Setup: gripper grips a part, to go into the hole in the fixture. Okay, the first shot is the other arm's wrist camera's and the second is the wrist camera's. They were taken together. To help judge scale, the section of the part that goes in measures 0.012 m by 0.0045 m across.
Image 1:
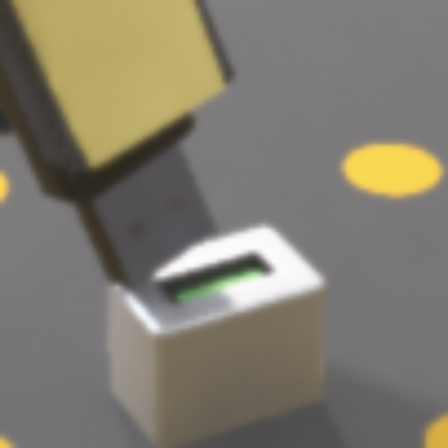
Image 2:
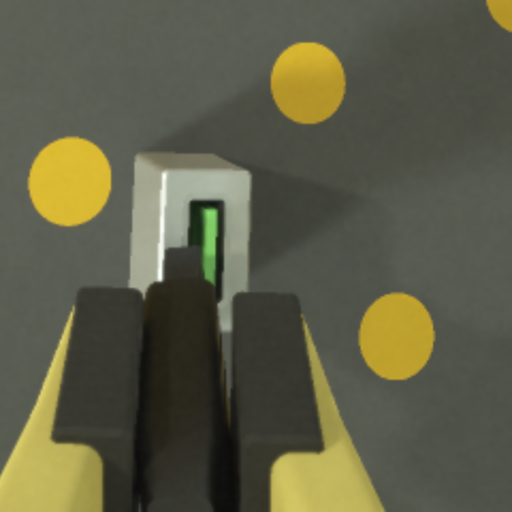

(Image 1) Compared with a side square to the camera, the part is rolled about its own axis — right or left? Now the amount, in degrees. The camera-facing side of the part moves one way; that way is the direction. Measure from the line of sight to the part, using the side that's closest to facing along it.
Right, 26°

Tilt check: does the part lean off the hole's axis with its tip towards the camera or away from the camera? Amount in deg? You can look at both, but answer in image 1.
Towards, 6°

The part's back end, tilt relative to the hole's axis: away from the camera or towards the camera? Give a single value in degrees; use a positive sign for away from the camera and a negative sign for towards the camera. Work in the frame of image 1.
+6

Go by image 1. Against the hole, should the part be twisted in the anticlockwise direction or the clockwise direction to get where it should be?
clockwise

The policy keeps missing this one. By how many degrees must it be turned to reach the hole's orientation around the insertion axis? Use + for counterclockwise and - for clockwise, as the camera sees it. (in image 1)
-11°

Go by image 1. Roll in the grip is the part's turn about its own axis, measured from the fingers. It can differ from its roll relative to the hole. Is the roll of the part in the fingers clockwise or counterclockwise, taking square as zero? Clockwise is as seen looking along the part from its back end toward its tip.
Counterclockwise

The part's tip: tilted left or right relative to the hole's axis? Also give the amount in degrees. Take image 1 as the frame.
Right, 21°

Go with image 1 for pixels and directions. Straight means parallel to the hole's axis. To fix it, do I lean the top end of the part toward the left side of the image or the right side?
Right side

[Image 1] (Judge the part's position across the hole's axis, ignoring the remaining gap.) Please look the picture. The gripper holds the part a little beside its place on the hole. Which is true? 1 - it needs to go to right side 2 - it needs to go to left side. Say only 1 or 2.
1

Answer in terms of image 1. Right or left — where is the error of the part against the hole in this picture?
Left

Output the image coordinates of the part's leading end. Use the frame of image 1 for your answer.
x=164, y=258

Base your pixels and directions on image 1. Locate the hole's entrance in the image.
x=215, y=276

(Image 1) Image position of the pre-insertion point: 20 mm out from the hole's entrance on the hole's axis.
x=215, y=113

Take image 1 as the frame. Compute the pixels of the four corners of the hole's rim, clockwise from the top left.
x=151, y=279, x=256, y=249, x=280, y=272, x=173, y=304

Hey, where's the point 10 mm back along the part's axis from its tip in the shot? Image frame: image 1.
x=128, y=178

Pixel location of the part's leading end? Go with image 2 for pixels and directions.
x=187, y=292

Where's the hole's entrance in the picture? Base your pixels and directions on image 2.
x=205, y=250

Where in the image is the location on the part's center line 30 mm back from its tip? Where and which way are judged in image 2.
x=186, y=449

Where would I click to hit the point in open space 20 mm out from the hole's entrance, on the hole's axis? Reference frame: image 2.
x=257, y=290

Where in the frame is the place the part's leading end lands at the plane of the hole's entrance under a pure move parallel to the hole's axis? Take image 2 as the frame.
x=183, y=288

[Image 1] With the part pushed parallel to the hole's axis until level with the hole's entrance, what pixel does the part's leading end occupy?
x=164, y=273

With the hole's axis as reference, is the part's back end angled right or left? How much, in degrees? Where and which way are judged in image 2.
Left, 16°

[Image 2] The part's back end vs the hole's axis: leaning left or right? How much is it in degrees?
Left, 16°

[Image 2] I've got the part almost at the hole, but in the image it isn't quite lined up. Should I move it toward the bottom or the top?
top
